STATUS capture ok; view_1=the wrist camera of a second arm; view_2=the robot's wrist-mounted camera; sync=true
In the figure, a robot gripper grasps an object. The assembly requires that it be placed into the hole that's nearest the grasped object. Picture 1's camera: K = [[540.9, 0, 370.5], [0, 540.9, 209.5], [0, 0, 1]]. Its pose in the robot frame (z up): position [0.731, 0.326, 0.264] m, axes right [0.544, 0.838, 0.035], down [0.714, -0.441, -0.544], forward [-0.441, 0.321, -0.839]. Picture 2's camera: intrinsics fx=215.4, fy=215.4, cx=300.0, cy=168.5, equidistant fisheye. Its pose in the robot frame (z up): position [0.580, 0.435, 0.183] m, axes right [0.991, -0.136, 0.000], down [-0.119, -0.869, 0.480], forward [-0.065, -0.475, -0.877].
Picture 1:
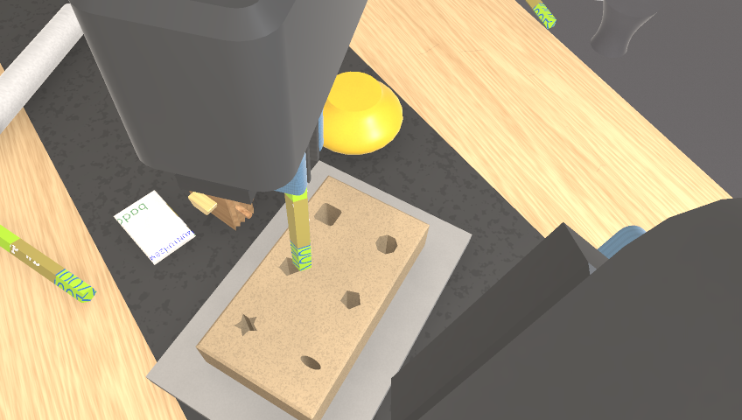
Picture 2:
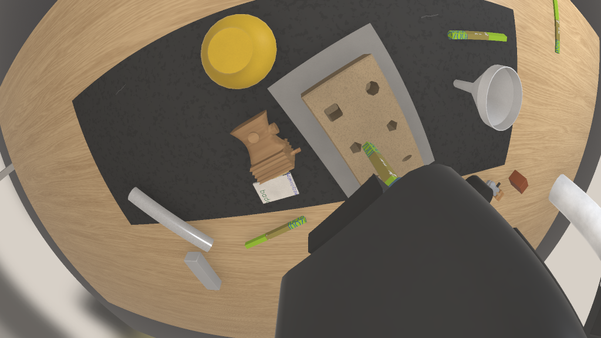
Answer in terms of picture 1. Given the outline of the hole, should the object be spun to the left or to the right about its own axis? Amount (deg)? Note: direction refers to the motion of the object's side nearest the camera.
right, 2°
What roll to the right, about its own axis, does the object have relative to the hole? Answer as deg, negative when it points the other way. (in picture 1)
-2
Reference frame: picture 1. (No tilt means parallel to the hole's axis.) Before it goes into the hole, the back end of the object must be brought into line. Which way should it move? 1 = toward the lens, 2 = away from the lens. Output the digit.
1
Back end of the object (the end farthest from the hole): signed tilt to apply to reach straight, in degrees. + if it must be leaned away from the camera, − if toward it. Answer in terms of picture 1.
-2°
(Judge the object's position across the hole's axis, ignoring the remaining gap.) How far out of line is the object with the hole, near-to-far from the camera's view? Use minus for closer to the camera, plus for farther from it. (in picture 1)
-5.0 mm
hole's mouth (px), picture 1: (289, 265)
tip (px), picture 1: (303, 262)
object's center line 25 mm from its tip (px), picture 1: (300, 233)
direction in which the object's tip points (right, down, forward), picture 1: [-0.06, 0.58, 0.81]
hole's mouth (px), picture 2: (356, 148)
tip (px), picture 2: (367, 147)
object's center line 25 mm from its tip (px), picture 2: (377, 161)
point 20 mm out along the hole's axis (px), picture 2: (362, 159)
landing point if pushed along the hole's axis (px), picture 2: (364, 142)
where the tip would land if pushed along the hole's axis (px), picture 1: (304, 272)
